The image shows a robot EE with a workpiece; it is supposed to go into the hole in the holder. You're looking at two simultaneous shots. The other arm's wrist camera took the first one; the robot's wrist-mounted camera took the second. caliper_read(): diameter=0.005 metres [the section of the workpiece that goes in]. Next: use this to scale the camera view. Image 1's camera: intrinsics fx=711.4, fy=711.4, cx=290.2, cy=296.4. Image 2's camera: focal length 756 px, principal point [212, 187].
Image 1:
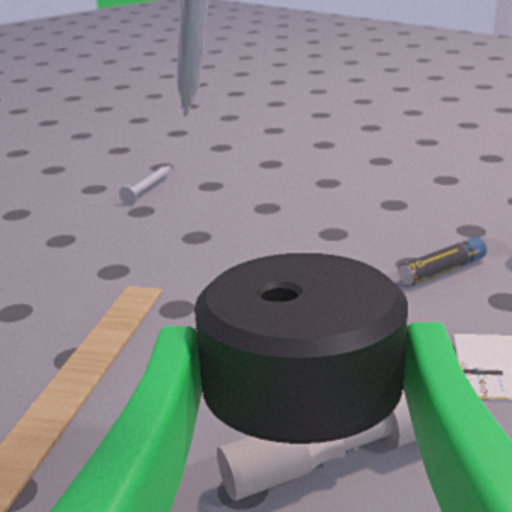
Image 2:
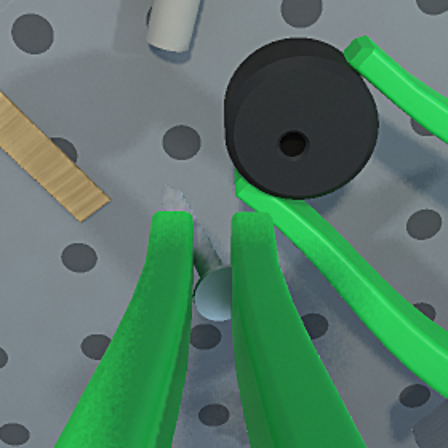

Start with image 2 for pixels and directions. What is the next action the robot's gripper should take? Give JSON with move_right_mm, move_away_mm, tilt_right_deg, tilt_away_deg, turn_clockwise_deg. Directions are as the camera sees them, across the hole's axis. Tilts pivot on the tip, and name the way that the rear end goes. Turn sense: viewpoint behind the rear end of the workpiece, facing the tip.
{"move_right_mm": 32.1, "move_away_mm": 4.1, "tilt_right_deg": -16, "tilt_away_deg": -1, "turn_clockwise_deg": 0}

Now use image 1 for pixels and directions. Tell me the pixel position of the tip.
[185, 115]

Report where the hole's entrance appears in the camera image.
[279, 291]

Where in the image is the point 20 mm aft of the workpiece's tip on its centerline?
[193, 17]

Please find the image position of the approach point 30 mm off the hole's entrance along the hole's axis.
[274, 135]

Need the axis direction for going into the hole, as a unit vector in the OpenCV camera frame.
[0.02, 0.89, 0.45]

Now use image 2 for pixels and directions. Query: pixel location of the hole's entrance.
[292, 146]

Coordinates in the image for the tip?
[165, 185]

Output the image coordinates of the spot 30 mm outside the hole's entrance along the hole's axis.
[305, 196]

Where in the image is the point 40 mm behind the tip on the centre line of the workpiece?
[213, 273]

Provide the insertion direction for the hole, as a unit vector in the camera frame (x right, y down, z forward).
[0.00, -0.44, 0.90]

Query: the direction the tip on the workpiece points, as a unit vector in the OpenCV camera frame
[-0.28, -0.41, 0.87]

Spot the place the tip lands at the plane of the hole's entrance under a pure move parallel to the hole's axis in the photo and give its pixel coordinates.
[171, 139]

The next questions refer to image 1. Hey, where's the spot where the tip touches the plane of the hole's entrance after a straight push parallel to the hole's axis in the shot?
[196, 240]
